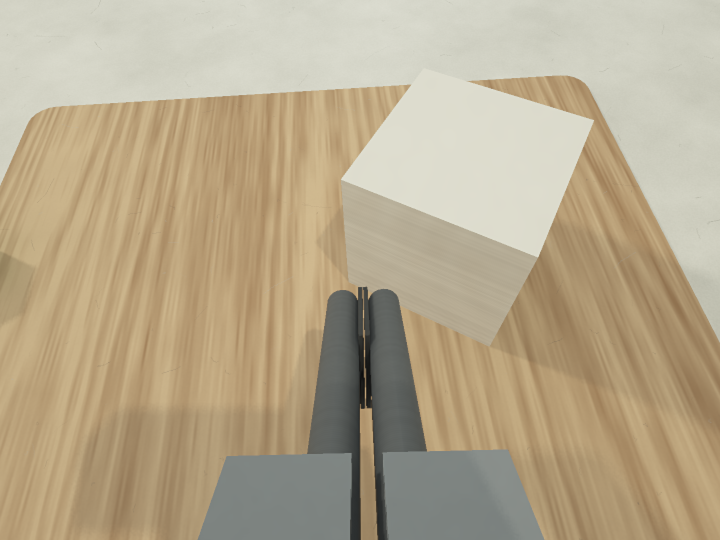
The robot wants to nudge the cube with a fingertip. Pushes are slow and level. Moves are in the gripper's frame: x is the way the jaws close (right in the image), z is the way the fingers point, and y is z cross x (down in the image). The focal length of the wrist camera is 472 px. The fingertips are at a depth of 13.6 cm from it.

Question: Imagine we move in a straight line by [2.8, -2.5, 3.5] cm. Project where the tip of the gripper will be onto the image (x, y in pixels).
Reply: [443, 202]

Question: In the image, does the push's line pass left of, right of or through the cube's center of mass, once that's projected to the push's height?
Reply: Through it

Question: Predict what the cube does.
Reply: It slides along with almost no turn.

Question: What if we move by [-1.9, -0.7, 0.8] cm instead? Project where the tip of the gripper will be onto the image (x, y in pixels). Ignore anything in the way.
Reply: [298, 288]

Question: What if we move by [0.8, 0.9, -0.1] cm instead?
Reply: [392, 345]

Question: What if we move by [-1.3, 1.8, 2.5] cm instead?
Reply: [327, 333]

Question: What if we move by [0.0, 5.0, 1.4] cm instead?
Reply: [366, 425]

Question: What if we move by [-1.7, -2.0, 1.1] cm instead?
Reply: [305, 243]

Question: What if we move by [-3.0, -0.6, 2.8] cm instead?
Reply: [273, 265]

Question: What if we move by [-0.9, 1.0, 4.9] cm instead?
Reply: [338, 284]

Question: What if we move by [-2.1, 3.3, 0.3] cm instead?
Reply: [300, 407]
